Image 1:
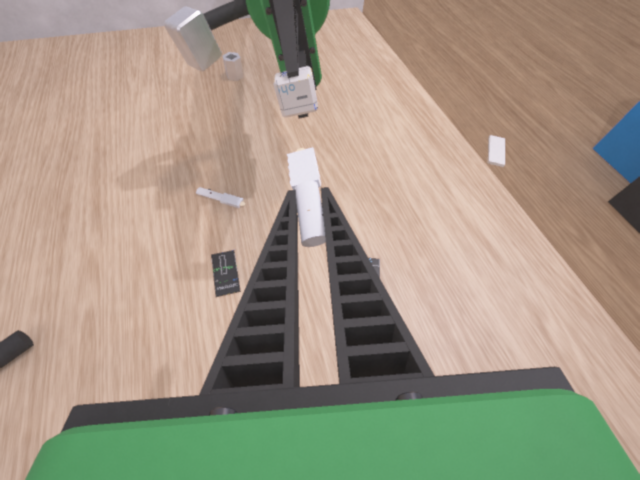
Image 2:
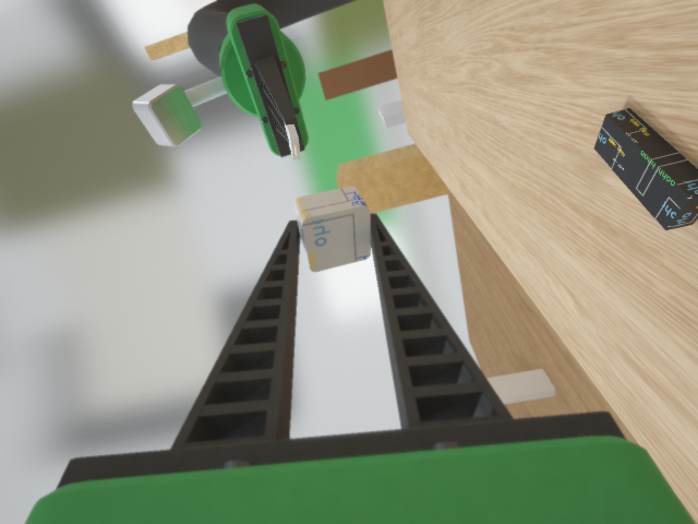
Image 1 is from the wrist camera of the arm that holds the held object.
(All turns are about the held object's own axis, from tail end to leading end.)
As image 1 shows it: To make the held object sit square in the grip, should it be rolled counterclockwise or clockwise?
Clockwise

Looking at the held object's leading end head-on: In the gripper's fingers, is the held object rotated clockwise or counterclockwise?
Clockwise
